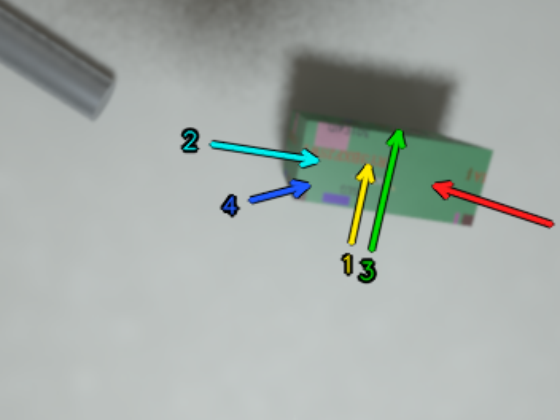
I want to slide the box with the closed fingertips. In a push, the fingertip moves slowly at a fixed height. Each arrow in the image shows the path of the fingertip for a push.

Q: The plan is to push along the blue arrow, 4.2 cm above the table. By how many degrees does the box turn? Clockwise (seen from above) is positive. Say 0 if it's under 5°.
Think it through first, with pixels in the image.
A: The push goes from (251, 200) to (306, 185).
In the image, it goes mostly right.
The center of mass is at (373, 162). Projected to the push's height, it's at (377, 165).
The push's line passes through the center of mass.
Pushing right, through the center of mass, slides it with almost no turn.
Answer: 0
